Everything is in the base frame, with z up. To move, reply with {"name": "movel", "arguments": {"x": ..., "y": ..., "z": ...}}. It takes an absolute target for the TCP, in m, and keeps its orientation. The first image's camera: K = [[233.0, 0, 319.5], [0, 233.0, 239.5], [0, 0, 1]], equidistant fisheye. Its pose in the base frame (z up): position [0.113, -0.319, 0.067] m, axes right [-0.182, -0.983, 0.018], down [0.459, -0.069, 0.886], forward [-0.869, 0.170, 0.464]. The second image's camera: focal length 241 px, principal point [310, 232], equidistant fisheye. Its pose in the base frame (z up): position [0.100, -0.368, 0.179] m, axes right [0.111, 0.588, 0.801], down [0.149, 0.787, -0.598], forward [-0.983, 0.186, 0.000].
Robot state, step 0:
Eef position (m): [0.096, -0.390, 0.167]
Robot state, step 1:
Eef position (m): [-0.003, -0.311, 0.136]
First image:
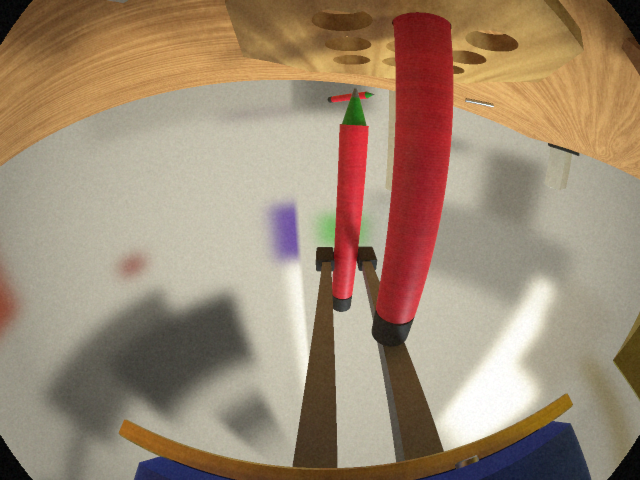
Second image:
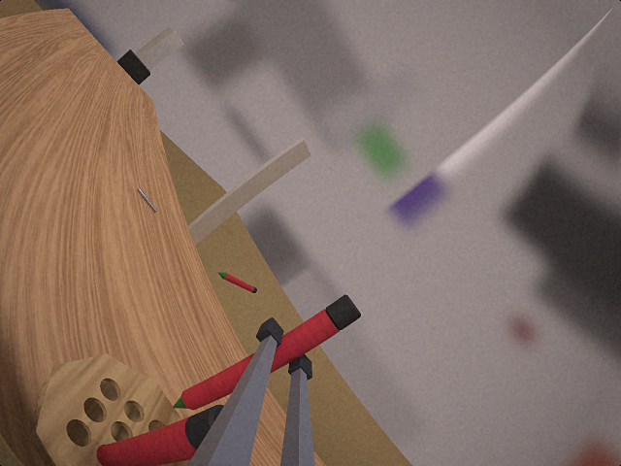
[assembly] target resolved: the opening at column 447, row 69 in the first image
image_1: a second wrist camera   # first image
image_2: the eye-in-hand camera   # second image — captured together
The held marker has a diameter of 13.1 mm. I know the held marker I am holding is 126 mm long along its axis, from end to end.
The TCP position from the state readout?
[-0.003, -0.311, 0.136]
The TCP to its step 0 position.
{"name": "movel", "arguments": {"x": 0.096, "y": -0.390, "z": 0.167}}
